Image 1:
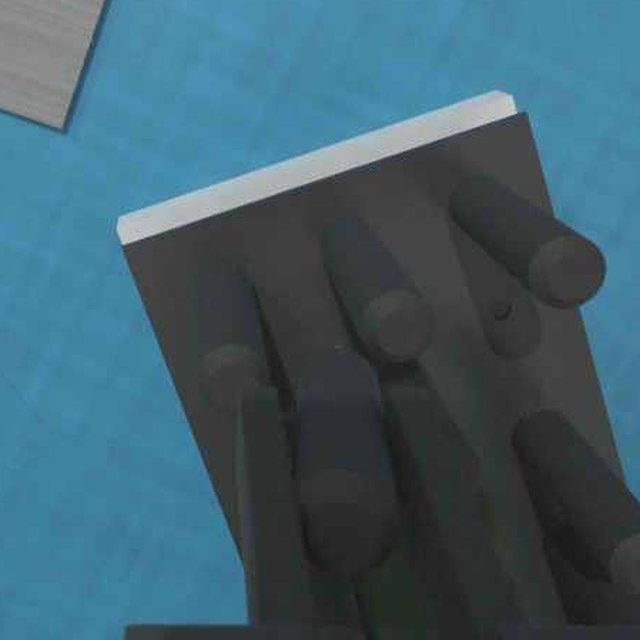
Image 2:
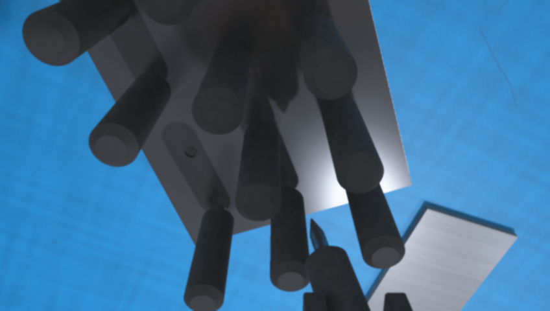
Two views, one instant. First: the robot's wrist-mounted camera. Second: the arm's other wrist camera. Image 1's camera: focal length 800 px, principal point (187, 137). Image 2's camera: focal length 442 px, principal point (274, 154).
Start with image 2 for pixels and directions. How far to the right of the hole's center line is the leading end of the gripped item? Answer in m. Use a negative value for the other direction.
0.038
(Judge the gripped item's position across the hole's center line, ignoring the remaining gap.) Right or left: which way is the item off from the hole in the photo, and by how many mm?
Right, 38 mm
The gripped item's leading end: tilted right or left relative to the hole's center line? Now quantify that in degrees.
left, 10.6°
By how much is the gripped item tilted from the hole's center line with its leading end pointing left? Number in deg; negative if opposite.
10.6
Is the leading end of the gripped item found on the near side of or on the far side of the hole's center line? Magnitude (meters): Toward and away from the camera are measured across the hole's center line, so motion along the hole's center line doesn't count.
far side, 0.001 m
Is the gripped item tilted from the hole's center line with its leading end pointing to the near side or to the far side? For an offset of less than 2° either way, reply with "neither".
near side
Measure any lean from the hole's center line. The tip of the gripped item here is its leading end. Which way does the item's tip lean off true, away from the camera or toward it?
Toward
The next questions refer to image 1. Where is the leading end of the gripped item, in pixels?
(337, 347)
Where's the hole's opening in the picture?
(500, 310)
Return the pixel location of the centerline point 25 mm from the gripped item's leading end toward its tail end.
(339, 414)
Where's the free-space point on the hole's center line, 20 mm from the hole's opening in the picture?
(545, 358)
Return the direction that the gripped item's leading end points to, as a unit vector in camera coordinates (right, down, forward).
[0.17, -0.09, 0.98]
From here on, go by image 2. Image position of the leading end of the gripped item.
(311, 219)
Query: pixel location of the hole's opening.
(191, 151)
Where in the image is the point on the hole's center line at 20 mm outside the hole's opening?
(179, 185)
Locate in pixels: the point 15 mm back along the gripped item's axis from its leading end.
(326, 260)
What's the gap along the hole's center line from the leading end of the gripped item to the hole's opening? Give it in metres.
0.028 m
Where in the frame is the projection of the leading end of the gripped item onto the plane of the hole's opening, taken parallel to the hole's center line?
(305, 167)
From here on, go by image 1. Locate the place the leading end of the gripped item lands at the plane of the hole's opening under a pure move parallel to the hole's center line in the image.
(310, 281)
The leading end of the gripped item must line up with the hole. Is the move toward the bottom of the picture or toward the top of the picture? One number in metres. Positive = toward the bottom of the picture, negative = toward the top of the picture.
0.006
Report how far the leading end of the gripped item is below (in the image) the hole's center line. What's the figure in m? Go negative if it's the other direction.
-0.006
